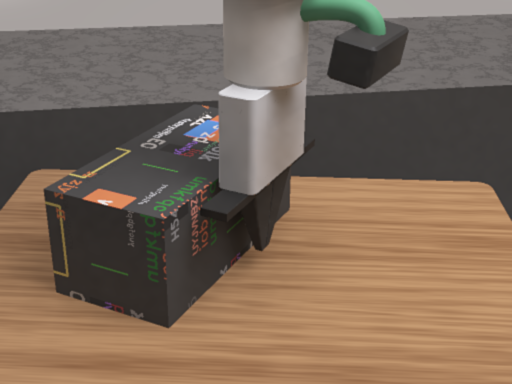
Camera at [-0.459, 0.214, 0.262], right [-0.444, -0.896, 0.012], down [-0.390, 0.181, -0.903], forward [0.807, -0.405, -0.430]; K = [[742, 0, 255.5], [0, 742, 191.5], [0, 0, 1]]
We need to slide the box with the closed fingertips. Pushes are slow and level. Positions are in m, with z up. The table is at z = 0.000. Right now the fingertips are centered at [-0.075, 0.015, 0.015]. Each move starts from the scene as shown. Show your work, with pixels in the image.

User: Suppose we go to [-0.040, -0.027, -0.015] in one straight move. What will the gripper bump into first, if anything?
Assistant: Path of the gripper's tip: [262, 247] to [291, 248]
Height above the table: 0.015 m to -0.015 m
After 0.031 m, a finger hits the table at [279, 248].
Answer: The table

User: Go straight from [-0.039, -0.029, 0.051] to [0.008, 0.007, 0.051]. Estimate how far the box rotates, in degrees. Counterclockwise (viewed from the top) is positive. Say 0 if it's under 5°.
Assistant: Center of mass: [183, 200]
Path: [295, 166] to [222, 151]
Looking along the push, its line passes 0.058 m right of the center of mass.
Pushing on the right turns it counterclockwise.
Answer: 23

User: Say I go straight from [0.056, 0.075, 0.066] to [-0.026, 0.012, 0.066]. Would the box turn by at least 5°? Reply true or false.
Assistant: Center of mass: [183, 200]
Path: [113, 125] to [235, 149]
Looking along the push, its line passes 0.033 m left of the center of mass.
Pushing on the left turns it clockwise.
Answer: true
